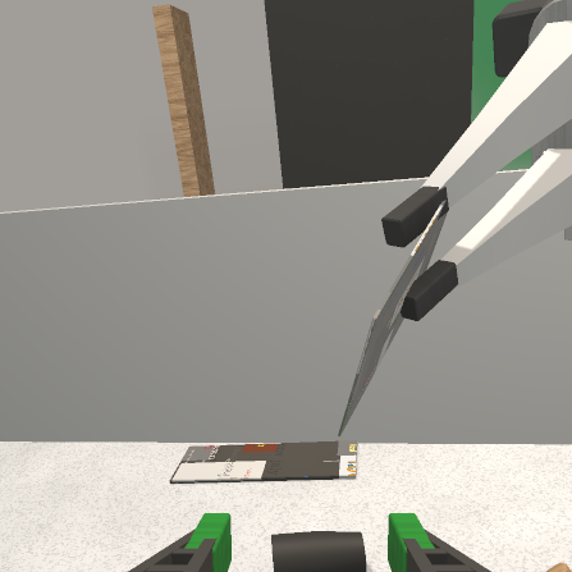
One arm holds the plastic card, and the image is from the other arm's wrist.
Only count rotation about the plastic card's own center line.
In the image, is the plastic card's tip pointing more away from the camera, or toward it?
Toward
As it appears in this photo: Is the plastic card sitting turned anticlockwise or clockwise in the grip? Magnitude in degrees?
26 degrees clockwise
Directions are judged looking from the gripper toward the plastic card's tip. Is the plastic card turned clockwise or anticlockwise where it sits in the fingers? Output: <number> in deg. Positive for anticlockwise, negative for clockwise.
26
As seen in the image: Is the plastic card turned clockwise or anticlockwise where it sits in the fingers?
Clockwise
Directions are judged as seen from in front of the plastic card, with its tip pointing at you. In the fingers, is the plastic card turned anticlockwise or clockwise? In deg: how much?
26 degrees clockwise
